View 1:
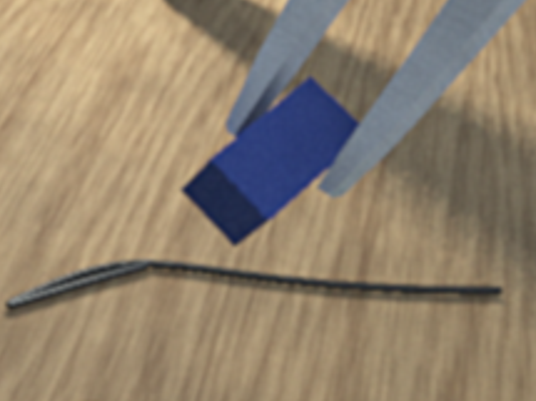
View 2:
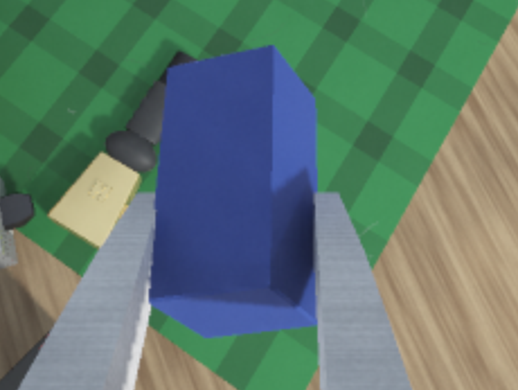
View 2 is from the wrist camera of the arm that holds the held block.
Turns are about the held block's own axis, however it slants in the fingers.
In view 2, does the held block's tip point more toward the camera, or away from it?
away
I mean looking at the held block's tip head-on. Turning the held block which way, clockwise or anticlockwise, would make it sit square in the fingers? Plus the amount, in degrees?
22.0° anticlockwise
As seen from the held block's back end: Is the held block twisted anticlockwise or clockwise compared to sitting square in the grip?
anticlockwise
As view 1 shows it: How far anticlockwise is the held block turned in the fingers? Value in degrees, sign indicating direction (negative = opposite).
-22.0
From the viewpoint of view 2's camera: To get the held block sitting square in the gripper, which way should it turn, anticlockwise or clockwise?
clockwise
